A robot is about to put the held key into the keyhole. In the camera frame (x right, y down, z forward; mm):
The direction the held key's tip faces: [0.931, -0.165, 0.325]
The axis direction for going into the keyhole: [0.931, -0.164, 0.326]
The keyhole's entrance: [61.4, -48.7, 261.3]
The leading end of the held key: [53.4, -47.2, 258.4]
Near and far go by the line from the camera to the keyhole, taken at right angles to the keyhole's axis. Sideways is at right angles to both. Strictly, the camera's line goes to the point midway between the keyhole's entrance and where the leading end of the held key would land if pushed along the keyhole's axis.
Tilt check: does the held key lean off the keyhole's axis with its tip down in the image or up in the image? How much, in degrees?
0 degrees

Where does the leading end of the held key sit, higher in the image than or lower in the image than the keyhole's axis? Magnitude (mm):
0 mm

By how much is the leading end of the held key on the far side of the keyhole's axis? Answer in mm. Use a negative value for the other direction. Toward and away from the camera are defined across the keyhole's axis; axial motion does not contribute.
0
